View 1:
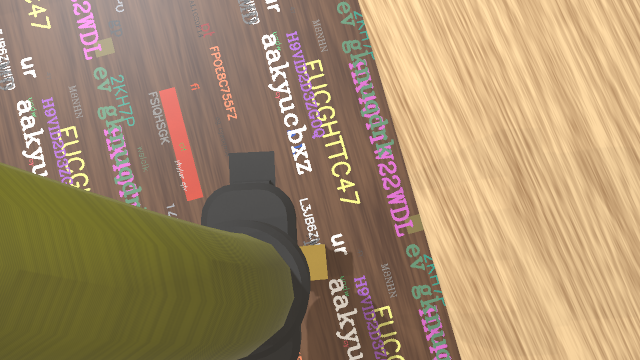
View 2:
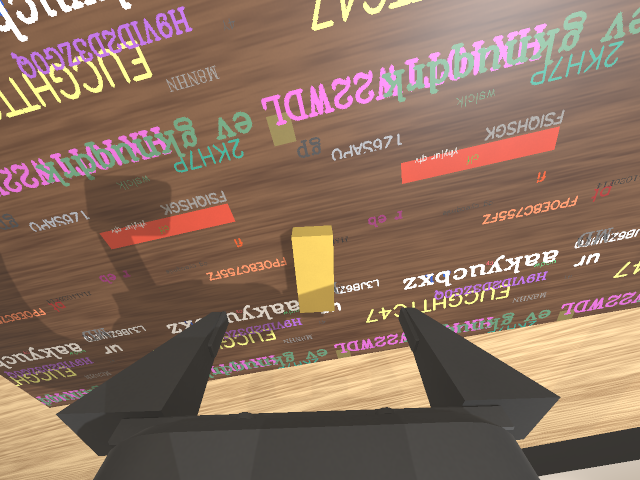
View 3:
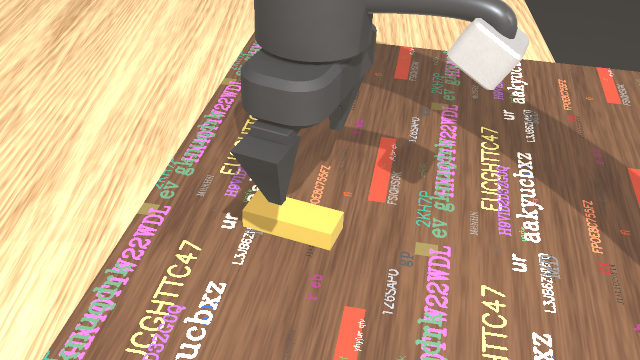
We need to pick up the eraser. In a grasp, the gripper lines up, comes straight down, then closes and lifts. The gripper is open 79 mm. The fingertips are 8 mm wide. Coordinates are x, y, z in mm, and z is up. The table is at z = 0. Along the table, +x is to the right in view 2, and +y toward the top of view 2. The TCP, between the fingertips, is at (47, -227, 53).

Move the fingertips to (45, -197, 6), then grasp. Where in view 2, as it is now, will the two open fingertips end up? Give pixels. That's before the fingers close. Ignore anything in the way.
(239, 215) and (378, 214)

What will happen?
The fingers miss it, and close on air.
